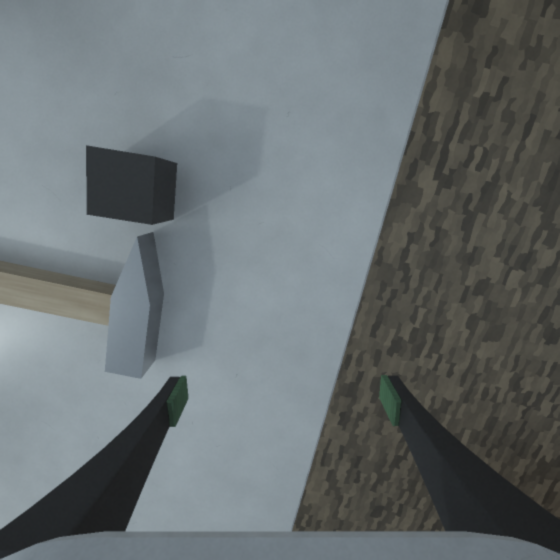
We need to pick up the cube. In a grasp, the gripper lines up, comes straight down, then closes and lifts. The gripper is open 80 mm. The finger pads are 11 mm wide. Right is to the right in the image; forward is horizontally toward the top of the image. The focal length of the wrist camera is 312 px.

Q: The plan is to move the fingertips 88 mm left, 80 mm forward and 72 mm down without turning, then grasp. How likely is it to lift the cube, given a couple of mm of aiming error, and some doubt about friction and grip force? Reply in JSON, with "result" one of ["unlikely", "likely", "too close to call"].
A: {"result": "too close to call"}

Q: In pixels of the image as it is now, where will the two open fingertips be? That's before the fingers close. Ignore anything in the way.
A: [61, 189] and [200, 188]

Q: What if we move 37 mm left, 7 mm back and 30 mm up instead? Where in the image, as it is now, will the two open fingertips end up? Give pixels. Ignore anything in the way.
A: [52, 458] and [293, 458]

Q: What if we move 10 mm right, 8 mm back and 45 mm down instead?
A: [230, 352] and [372, 351]
